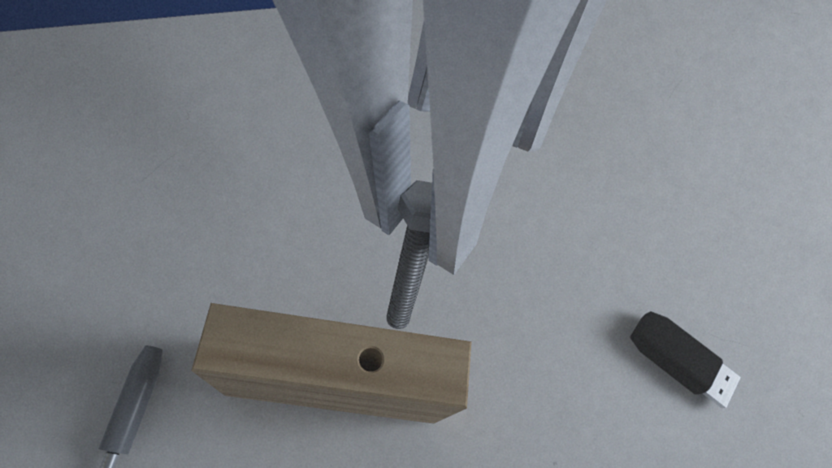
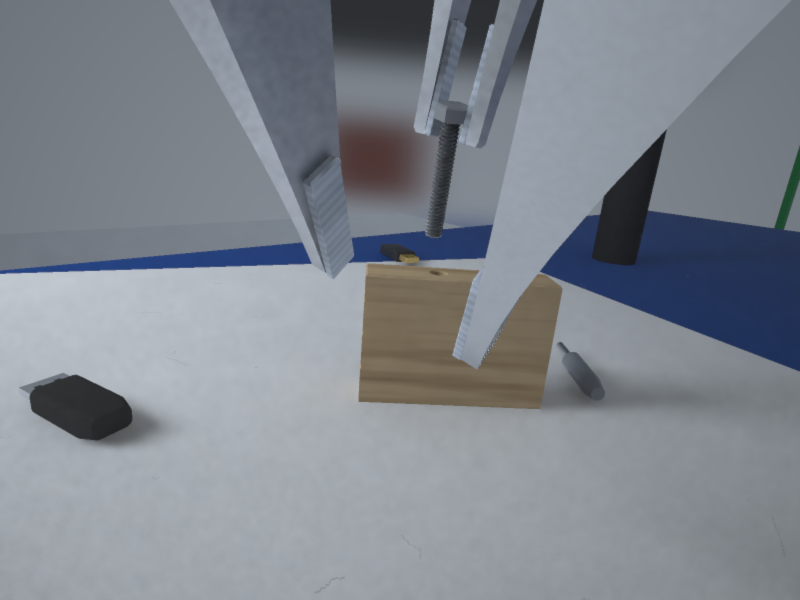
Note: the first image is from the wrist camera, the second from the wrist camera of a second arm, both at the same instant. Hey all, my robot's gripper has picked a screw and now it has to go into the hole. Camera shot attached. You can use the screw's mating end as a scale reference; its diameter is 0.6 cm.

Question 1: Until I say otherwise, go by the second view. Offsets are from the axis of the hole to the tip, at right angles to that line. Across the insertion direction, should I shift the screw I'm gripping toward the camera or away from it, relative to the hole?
I should shift it away from the camera.
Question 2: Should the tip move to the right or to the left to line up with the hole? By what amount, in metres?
Right, 0.003 m
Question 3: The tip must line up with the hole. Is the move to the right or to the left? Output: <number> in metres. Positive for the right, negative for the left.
+0.003
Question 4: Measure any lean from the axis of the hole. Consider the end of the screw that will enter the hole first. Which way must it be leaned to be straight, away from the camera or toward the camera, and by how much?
Toward the camera, 16°
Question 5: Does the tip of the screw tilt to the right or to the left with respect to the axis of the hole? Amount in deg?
Left, 3 degrees
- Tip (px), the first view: (397, 319)
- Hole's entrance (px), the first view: (370, 359)
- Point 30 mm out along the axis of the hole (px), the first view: (380, 332)
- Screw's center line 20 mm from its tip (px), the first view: (410, 270)
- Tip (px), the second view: (433, 234)
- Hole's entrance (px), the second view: (438, 273)
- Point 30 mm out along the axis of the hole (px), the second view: (447, 190)
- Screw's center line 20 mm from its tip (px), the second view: (442, 178)
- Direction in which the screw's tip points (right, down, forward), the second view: [-0.10, 0.82, 0.56]
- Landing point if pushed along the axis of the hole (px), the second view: (429, 277)
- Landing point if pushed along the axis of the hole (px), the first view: (391, 333)
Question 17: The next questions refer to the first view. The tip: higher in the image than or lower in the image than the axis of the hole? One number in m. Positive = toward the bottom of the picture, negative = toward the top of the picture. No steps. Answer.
-0.007
